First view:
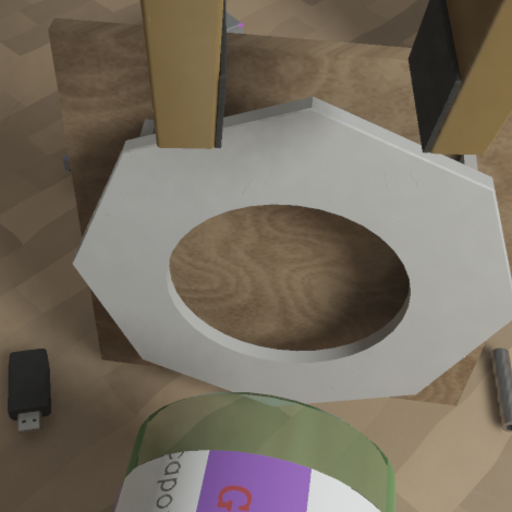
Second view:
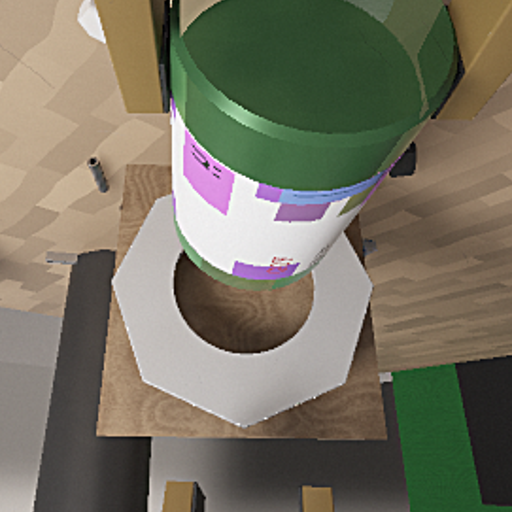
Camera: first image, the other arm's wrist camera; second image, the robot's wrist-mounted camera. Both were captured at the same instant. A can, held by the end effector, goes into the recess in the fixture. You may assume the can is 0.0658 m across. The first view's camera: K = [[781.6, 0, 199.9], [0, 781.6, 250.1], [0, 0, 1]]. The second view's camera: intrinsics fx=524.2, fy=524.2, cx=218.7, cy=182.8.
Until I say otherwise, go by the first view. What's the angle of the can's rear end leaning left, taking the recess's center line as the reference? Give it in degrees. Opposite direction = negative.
3
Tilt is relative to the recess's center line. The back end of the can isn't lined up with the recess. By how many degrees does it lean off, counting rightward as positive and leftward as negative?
-3°
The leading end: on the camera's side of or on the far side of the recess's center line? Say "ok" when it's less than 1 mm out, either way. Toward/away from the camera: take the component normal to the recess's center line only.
Far side
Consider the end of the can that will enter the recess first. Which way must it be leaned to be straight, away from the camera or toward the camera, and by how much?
Toward the camera, 2°
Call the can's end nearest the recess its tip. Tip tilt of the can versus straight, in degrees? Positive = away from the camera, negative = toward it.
+2°
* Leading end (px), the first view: [263, 463]
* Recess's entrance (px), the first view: [285, 292]
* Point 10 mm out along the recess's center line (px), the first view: [282, 320]
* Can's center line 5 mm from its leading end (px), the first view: [260, 481]
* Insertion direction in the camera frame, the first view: [0.15, -0.73, 0.67]
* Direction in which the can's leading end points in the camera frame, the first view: [0.20, -0.70, 0.68]
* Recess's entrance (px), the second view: [244, 280]
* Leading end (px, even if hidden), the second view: [253, 213]
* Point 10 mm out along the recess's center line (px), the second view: [245, 273]
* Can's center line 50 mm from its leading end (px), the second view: [273, 152]
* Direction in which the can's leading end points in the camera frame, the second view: [-0.07, 0.45, 0.89]
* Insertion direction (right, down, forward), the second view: [-0.02, 0.48, 0.88]
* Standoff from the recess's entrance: 46 mm
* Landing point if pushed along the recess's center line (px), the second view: [246, 253]
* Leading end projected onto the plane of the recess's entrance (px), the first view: [278, 321]
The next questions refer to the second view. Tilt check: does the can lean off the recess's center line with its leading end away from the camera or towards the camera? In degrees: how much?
Away, 1 deg
